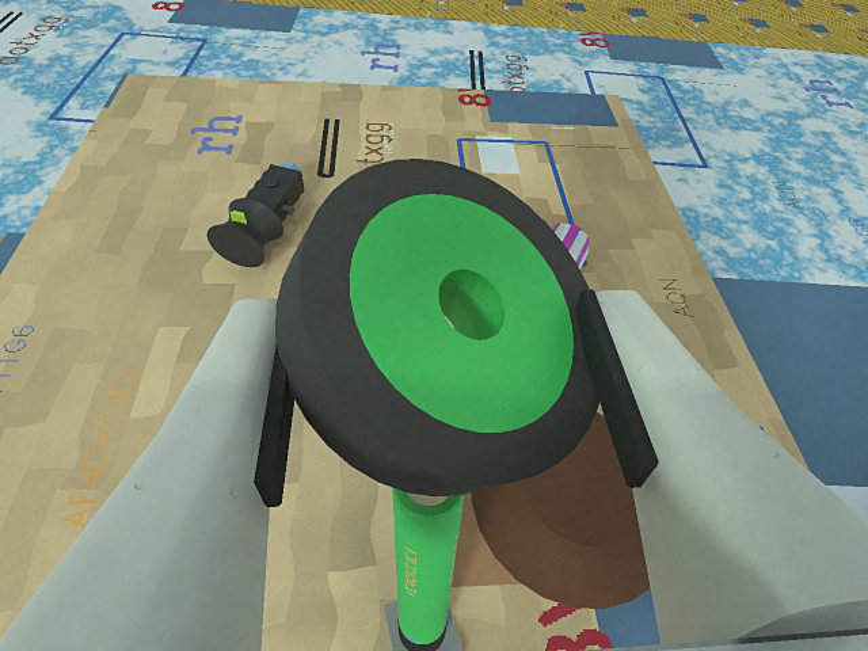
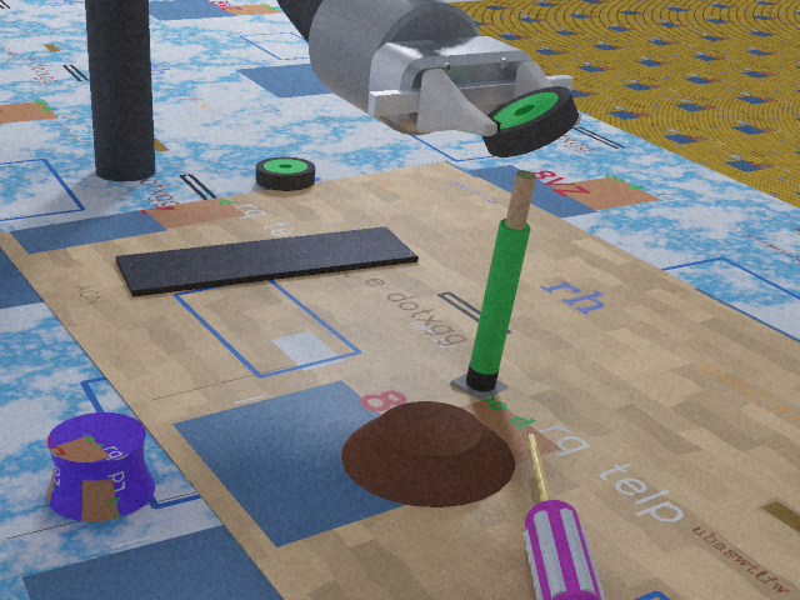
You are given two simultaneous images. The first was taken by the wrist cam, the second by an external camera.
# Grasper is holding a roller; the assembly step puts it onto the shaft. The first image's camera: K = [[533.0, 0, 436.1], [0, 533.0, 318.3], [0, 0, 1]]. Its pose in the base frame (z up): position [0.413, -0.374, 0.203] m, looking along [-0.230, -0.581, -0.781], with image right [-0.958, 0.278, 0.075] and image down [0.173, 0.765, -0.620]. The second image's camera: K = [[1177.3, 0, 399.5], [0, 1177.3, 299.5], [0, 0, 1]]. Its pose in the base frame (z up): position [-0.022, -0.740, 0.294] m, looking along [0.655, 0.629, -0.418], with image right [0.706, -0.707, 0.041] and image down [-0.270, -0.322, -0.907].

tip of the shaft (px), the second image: (526, 174)
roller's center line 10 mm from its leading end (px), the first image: (464, 310)
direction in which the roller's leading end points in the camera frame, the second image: [0.41, 0.82, 0.41]

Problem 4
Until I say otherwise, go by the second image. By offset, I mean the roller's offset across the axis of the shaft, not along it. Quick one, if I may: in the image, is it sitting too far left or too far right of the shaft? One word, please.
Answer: left

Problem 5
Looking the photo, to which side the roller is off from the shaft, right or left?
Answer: Left
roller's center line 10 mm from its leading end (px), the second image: (525, 114)
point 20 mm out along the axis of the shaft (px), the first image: (436, 324)
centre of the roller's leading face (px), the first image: (429, 337)
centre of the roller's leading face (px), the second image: (533, 133)
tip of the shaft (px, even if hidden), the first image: (432, 406)

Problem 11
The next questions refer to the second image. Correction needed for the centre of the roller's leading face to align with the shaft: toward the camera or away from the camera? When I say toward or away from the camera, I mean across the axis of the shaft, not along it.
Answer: toward

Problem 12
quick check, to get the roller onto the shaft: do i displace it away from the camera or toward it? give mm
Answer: toward the camera, 2.6 mm
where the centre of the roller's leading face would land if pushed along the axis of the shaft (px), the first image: (426, 418)
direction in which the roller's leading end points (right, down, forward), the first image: [-0.47, 0.39, 0.79]
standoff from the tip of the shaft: 19.7 mm

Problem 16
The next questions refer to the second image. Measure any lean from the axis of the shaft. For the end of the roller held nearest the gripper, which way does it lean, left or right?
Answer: left

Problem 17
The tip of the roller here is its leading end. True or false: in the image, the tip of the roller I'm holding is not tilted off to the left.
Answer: True
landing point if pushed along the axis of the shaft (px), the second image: (525, 172)
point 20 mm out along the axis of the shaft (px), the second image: (534, 135)

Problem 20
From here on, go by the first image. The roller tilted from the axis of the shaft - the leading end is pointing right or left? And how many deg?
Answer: 27 degrees left

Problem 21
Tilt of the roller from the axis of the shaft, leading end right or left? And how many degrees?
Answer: 27 degrees left
